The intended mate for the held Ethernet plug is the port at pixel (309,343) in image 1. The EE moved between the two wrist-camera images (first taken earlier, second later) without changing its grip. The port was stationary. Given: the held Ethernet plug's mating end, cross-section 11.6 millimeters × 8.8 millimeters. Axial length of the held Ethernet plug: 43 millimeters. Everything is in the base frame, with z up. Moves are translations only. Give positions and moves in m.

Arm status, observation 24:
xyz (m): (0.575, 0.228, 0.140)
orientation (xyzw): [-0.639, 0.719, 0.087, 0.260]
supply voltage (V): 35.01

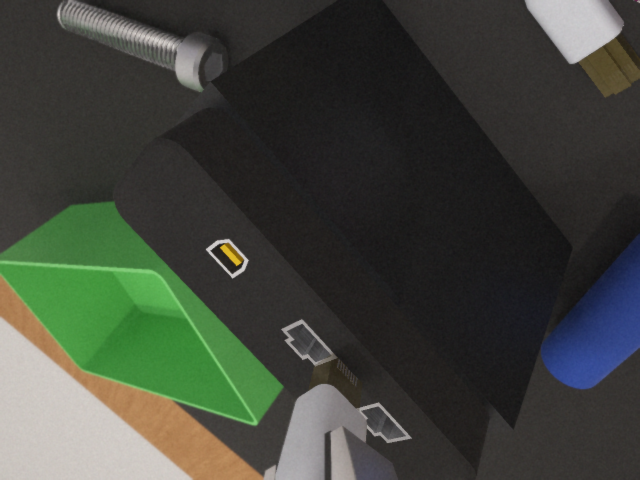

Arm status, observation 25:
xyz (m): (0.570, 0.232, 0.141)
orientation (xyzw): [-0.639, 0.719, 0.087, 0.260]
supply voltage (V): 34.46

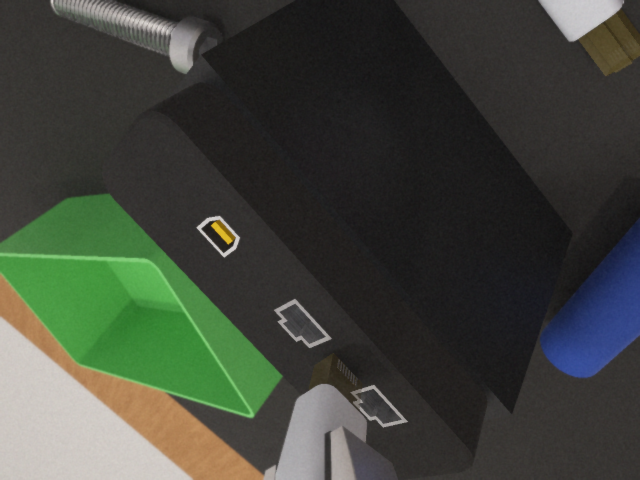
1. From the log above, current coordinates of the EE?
(0.570, 0.232, 0.141)
